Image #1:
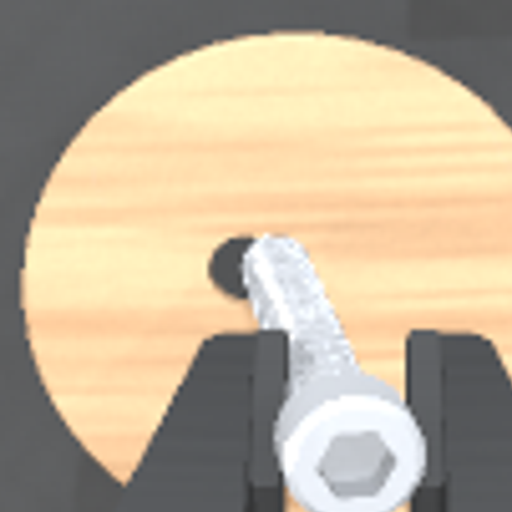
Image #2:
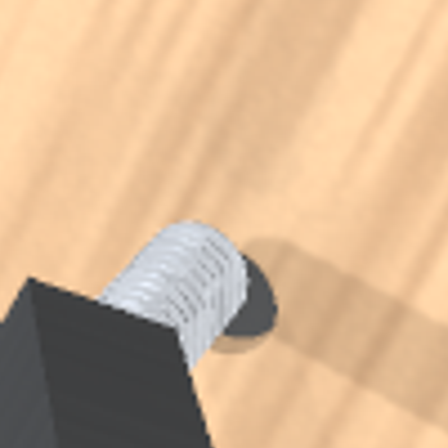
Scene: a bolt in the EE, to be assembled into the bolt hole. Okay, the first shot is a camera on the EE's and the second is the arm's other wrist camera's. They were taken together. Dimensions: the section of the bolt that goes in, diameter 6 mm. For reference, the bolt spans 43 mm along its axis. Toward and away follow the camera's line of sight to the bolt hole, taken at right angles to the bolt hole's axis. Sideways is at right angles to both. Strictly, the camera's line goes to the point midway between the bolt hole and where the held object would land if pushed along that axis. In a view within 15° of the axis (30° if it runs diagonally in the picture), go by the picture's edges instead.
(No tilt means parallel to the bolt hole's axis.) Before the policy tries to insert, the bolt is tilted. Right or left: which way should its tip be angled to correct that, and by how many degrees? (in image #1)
Right, 9 degrees
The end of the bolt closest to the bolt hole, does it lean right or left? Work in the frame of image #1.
It leans left.
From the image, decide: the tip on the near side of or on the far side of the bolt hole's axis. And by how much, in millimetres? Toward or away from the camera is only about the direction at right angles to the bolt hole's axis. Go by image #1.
1.9 mm to the near side
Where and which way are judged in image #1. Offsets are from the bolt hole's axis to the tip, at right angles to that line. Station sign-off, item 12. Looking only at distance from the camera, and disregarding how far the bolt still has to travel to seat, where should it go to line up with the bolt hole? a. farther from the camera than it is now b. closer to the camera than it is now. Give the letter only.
a
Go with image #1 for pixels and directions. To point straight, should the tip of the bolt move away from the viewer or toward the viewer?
toward
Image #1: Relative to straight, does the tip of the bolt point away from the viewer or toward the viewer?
away
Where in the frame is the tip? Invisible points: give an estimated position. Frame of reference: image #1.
x=274, y=265
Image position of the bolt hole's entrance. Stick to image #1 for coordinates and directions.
x=245, y=271
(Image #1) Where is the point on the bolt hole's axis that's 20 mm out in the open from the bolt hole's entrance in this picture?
x=232, y=354
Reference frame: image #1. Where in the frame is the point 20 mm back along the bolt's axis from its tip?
x=306, y=343
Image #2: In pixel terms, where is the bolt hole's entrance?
x=218, y=298
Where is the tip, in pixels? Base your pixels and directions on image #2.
x=196, y=272
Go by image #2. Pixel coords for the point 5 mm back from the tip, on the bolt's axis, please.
x=166, y=307
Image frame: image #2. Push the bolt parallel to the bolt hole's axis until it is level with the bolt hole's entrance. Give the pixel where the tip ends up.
x=215, y=246
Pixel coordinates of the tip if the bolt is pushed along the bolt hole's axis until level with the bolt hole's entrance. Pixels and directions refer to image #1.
x=276, y=254
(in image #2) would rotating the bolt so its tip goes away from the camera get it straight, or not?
no
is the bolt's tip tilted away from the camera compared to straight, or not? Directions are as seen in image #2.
yes
